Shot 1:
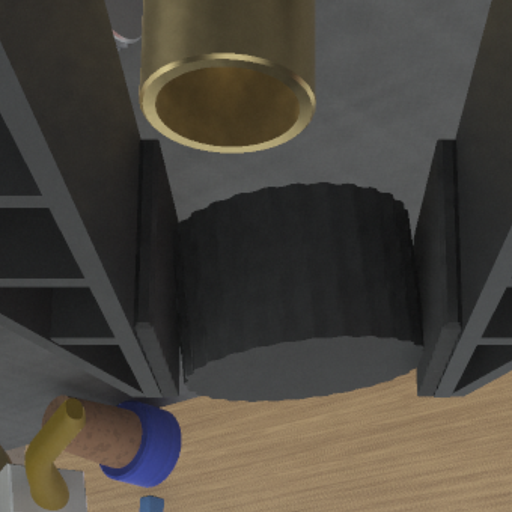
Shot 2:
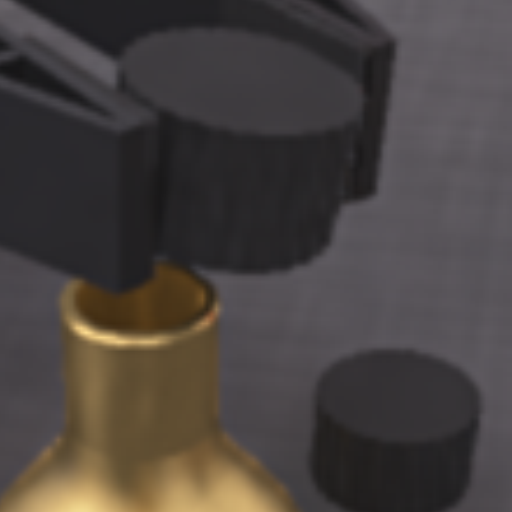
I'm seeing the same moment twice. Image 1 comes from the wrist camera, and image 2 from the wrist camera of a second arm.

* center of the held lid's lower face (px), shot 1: (289,231)
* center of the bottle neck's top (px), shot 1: (227,109)
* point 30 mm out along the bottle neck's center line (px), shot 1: (222,387)
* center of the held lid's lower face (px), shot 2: (216,212)
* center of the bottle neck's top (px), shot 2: (139,297)
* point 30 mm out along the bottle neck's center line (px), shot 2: (133,35)
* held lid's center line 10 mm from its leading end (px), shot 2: (233,125)
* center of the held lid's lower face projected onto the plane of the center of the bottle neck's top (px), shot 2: (215,301)
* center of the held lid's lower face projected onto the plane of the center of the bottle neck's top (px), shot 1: (289,139)
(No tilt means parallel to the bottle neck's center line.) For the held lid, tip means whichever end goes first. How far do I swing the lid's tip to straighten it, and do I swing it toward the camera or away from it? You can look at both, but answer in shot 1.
6°, away from the camera
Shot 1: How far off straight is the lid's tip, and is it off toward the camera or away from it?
6°, toward the camera
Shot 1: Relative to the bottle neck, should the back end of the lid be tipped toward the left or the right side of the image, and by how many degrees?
Toward the left side, 7 degrees
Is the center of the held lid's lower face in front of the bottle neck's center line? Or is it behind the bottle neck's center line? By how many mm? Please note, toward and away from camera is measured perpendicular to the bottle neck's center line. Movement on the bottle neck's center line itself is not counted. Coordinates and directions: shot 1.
behind, 6 mm
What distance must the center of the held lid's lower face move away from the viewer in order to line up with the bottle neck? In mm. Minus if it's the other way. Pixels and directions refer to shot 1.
-6
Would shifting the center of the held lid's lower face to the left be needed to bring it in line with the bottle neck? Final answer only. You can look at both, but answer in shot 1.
yes
